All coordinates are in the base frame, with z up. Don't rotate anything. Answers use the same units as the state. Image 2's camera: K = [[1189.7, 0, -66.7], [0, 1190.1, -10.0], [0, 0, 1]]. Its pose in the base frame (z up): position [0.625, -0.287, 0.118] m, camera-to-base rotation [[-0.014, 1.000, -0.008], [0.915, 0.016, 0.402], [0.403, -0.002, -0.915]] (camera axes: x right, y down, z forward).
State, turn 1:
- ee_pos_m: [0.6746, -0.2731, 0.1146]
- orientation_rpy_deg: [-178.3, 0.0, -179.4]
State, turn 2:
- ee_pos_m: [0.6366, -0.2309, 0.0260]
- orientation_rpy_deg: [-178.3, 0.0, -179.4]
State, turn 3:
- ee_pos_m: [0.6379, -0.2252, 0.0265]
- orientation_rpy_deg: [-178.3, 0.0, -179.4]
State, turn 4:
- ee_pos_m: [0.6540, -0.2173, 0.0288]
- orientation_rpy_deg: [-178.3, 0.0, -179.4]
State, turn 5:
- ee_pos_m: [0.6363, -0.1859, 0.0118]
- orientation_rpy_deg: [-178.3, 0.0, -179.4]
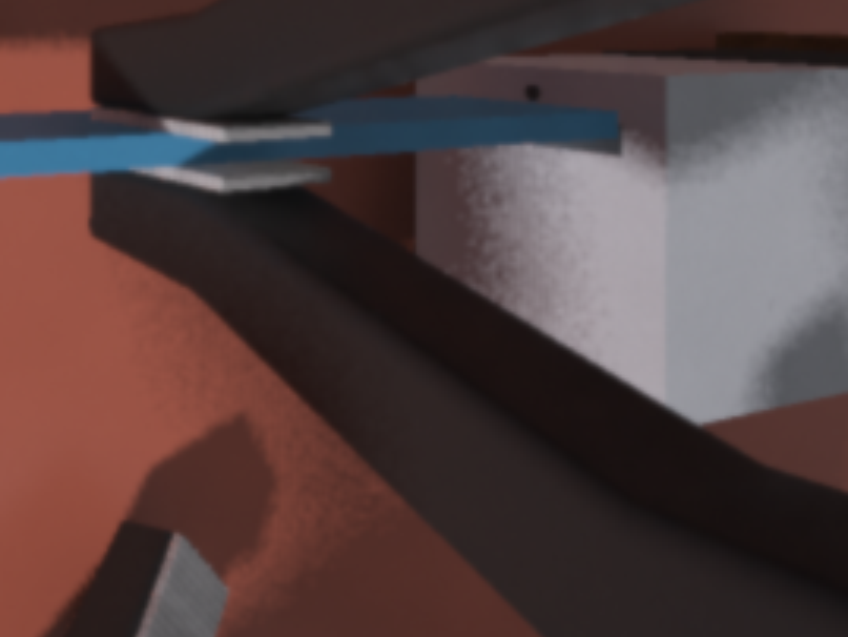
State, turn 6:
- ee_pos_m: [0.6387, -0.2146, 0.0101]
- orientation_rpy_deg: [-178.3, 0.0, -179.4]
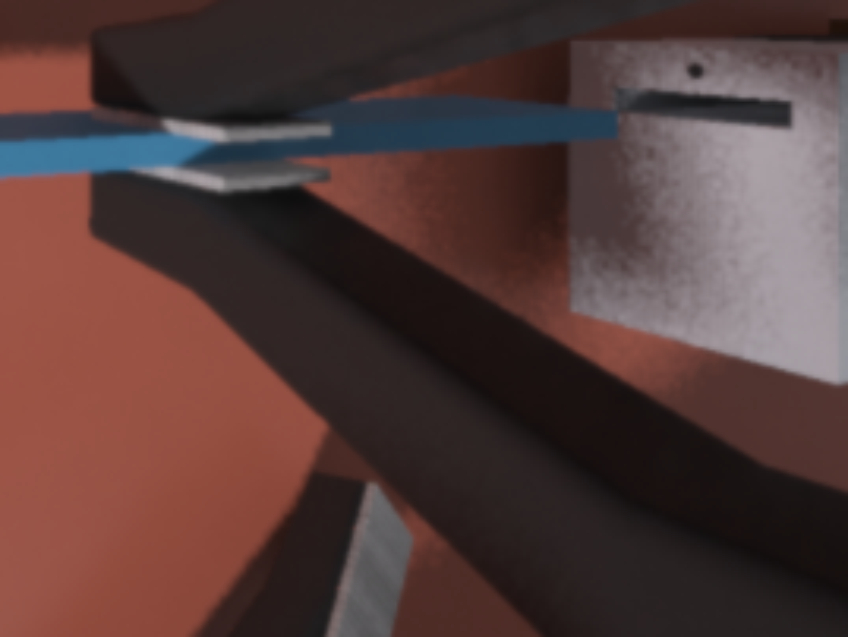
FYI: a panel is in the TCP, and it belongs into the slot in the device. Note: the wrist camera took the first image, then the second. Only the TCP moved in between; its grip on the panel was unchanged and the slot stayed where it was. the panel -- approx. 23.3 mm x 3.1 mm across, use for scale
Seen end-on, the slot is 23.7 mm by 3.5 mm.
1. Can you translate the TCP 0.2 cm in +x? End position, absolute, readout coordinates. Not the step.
[0.6407, -0.2146, 0.0101]
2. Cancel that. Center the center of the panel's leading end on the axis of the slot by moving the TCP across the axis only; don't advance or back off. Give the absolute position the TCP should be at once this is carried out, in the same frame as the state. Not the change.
[0.6387, -0.2146, 0.0102]
